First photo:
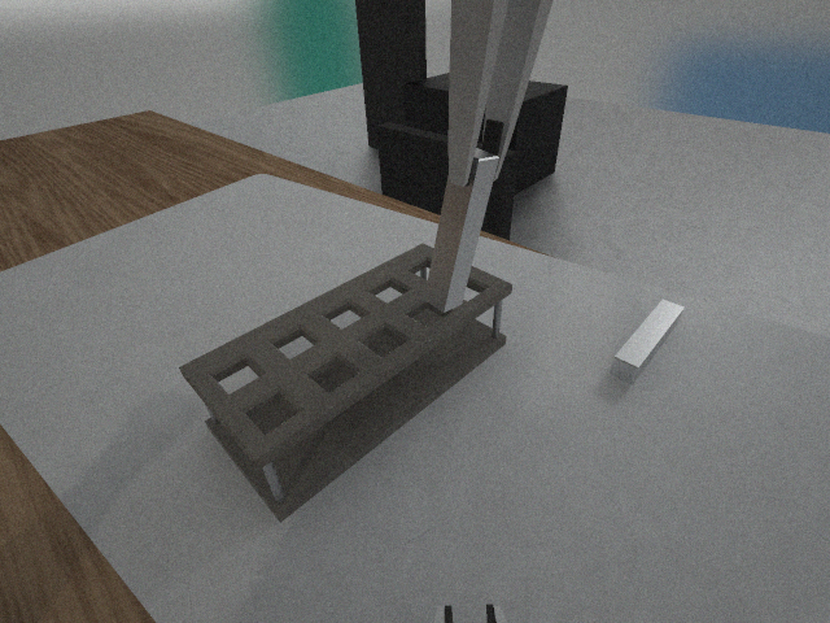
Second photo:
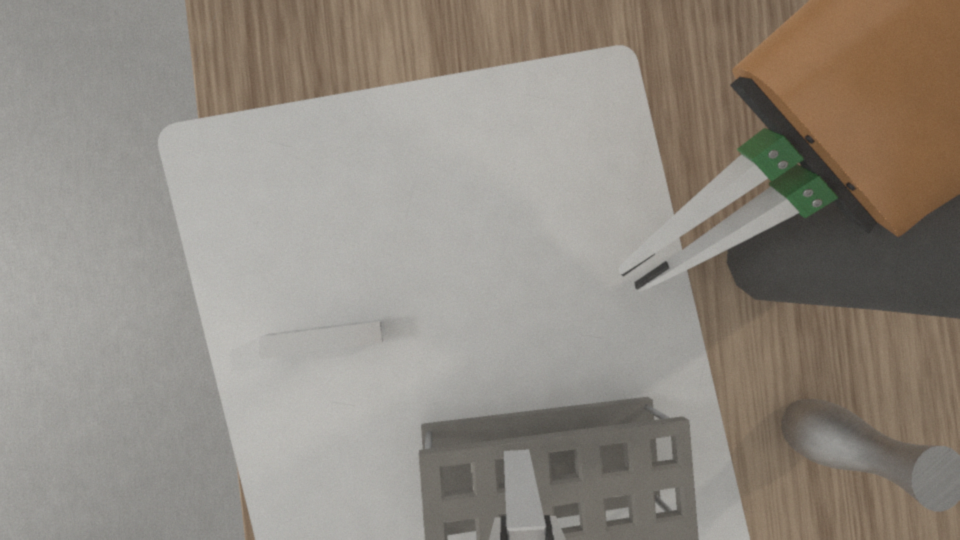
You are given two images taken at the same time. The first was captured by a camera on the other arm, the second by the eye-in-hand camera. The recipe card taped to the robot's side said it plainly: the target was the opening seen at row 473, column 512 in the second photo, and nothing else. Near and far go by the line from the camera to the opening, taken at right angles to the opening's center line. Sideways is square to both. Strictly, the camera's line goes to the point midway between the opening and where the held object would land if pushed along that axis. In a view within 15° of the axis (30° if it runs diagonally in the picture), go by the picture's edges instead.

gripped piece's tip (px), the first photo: (442, 303)
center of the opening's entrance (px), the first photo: (427, 311)
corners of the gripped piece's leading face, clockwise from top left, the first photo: (425, 300), (441, 293), (459, 305), (443, 312)
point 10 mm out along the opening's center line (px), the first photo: (427, 297)
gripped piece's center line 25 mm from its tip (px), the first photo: (451, 263)
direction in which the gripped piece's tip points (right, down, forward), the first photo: [-0.15, 0.81, 0.56]
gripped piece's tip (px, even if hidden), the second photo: (517, 463)
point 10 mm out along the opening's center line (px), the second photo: (516, 482)
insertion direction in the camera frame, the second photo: [-0.12, 0.02, 0.99]
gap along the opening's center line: 13.3 mm
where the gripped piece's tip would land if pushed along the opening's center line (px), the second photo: (512, 452)
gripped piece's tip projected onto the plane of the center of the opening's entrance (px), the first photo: (442, 321)
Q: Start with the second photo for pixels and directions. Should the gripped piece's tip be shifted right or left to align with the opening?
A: left
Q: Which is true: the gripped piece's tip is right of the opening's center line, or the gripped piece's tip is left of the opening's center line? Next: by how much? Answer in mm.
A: 5.1 mm right
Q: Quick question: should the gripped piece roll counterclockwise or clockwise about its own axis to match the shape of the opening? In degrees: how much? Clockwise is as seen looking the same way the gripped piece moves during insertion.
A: 0.0°
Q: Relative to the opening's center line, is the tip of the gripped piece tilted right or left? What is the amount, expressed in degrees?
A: 6.9° right
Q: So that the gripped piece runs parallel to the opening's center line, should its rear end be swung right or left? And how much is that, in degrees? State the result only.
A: 6.9° right
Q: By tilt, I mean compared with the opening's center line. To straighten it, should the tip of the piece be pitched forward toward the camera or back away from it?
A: The tip should be pitched forward toward the camera.
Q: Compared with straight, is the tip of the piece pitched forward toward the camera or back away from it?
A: The tip is pitched back away from the camera.
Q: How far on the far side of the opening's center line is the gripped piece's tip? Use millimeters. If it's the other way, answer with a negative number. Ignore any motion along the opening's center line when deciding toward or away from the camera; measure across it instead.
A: -12.0
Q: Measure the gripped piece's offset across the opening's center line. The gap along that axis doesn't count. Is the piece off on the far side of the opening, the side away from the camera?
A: No
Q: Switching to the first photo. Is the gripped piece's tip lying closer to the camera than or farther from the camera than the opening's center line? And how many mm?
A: 9.8 mm closer
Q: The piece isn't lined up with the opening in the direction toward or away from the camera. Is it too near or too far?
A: Too near
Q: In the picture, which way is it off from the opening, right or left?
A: right
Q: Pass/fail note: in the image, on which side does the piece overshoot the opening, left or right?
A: Right
